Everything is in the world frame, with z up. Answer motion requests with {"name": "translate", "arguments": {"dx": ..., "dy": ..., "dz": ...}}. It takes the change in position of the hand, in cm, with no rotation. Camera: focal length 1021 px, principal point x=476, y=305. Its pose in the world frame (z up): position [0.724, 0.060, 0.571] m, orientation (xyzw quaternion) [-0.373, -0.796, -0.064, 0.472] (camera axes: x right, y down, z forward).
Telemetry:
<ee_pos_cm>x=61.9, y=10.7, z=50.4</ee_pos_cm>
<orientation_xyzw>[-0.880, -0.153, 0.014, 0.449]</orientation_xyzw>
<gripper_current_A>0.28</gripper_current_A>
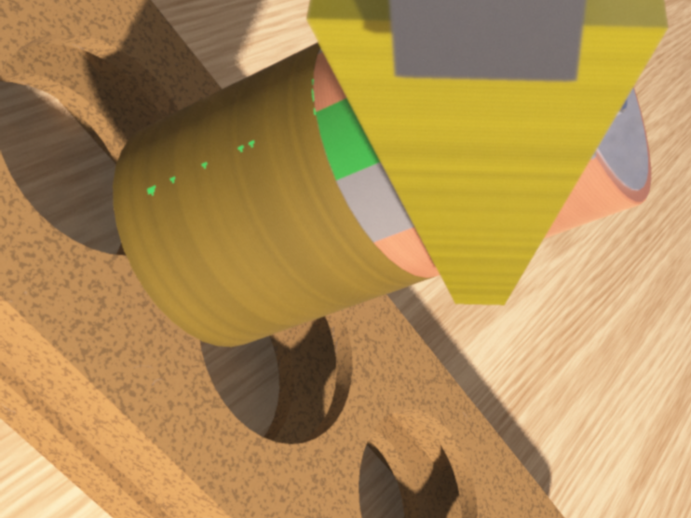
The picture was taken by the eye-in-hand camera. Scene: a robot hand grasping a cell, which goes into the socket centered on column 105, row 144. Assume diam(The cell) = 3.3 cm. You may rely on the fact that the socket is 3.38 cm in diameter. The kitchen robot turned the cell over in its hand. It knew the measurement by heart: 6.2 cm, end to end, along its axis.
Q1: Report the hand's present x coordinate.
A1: 61.9
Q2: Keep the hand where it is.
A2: {"name": "translate", "arguments": {"dx": 0.0, "dy": 0.0, "dz": 0.0}}
